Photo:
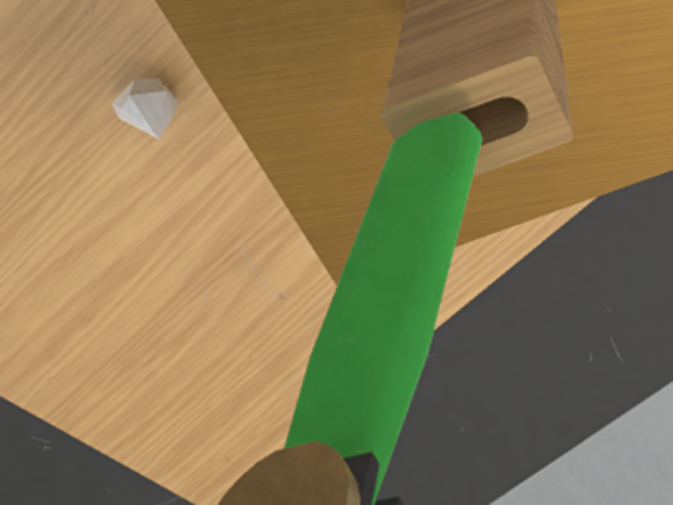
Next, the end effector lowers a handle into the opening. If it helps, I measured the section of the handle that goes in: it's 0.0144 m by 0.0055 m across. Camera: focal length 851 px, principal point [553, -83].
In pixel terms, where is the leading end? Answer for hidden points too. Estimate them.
[441, 125]
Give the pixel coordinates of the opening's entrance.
[478, 126]
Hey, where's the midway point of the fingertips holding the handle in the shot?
[324, 492]
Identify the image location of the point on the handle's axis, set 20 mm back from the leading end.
[408, 230]
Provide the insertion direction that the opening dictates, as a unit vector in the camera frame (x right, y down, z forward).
[-0.06, -0.36, 0.93]
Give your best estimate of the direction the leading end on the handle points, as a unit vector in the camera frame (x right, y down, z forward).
[0.10, -0.45, 0.89]
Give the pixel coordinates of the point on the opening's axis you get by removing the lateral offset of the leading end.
[478, 129]
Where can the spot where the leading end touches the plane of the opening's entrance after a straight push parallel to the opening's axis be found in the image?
[442, 122]
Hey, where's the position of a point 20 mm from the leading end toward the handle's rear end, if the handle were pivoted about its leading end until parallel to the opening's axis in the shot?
[431, 217]
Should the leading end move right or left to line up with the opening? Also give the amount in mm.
5 mm right
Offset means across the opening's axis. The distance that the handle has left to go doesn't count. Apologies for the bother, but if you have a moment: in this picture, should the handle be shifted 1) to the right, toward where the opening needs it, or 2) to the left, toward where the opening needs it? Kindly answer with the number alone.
1
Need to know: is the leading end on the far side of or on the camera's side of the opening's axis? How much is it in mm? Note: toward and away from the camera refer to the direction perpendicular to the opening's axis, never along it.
0 mm
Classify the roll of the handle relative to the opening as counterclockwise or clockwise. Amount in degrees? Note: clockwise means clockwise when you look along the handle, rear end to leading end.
2° counterclockwise
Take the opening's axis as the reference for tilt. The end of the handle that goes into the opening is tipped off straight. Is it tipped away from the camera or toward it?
toward
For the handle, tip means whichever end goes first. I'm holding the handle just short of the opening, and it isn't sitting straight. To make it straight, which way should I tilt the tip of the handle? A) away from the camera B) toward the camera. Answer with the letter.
A
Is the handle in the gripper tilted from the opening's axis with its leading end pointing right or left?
right
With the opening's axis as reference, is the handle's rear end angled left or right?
left
